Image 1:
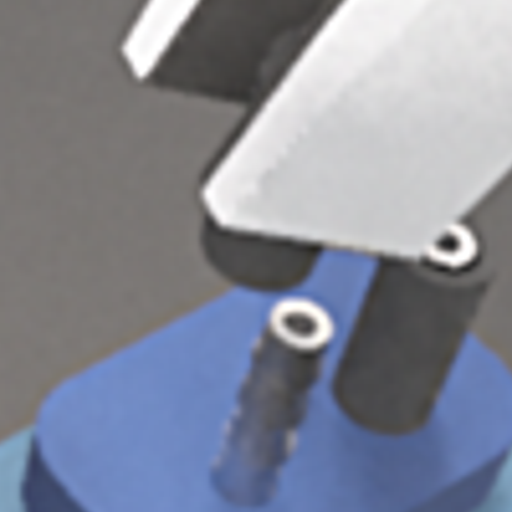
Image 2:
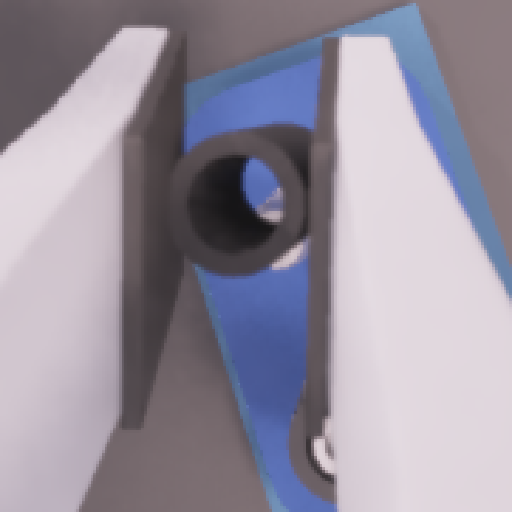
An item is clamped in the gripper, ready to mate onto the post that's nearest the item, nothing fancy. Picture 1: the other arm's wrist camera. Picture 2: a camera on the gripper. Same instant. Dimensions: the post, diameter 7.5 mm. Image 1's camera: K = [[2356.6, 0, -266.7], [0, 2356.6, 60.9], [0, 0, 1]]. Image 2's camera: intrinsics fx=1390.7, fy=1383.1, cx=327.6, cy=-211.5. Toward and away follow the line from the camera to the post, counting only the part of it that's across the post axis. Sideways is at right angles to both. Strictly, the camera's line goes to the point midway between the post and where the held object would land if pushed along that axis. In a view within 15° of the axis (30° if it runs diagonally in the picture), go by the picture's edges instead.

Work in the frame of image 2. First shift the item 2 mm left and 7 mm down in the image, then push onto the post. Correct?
No. Swing the item's tail end 4° right, pivoting on its leading end. Then make that move, and guide it straight on.
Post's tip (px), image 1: (300, 323)
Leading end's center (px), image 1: (257, 248)
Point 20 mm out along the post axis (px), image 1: (350, 187)
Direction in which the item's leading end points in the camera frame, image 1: [-0.09, 0.67, 0.73]
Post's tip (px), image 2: (275, 239)
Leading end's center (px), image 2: (283, 181)
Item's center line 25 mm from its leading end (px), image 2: (235, 203)
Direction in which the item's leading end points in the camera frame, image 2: [0.13, 0.20, 0.97]
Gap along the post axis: 11 mm
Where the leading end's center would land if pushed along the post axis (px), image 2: (291, 173)
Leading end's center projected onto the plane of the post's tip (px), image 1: (233, 321)
